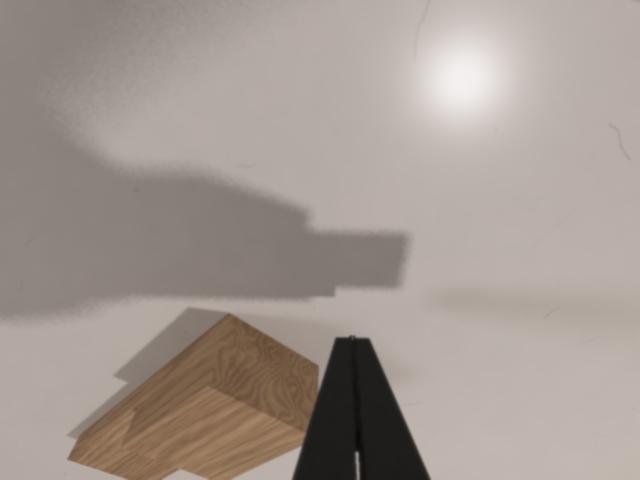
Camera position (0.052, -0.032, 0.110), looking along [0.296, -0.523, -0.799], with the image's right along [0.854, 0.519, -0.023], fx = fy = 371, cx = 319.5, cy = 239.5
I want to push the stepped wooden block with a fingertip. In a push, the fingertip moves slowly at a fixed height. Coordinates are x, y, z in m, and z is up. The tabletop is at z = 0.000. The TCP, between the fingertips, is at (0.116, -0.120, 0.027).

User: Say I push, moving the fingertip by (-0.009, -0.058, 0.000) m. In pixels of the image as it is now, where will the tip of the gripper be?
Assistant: (258, 410)

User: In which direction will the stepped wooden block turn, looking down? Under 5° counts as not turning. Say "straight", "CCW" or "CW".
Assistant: straight
